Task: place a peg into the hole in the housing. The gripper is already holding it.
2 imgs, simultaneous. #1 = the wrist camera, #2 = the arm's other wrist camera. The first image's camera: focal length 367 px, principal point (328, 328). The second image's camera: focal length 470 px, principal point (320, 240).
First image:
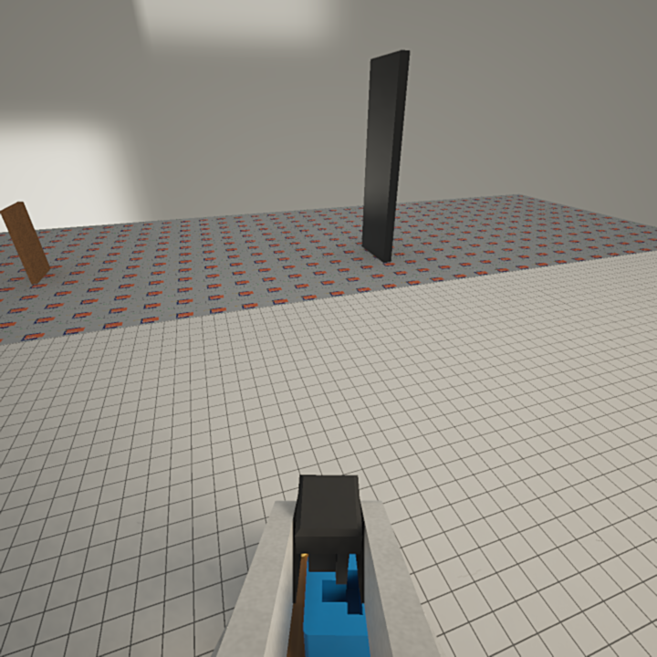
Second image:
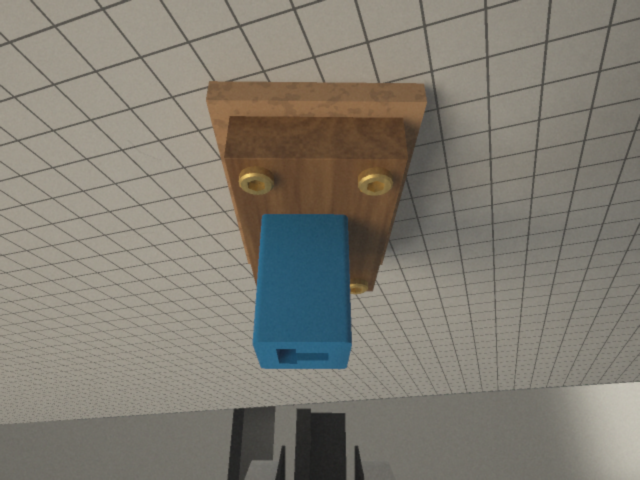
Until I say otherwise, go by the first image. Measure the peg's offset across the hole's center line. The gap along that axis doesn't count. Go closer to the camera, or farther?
Closer.
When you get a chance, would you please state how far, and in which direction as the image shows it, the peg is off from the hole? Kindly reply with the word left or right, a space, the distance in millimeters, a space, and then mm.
left 3.7 mm
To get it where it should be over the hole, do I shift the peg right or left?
right
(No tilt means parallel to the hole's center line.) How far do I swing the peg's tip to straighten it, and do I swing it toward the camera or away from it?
6°, toward the camera
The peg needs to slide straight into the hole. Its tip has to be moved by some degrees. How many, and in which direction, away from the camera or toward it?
6 degrees, toward the camera.
